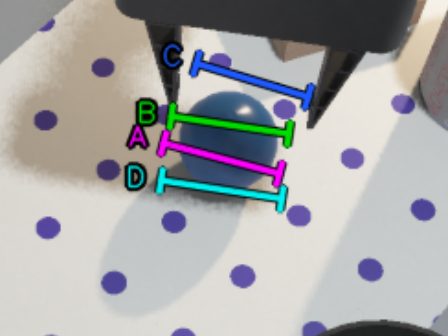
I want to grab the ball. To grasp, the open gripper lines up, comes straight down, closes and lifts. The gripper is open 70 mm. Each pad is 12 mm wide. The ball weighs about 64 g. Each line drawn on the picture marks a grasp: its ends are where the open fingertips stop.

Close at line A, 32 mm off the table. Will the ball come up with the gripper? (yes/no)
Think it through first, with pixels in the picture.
Open fingertips: [163, 143] and [279, 173]
Way in: clear.
The fingers overlap it by 26 mm from their tips.
Width at the pads: 55 mm
Once gripped, the pads press on it about 20° from head-on.
Weight: about 64 g
Center of mass: [228, 141], 14 mm horizontally from the middle of where it's gripped
The pads can hold that.
Answer: yes
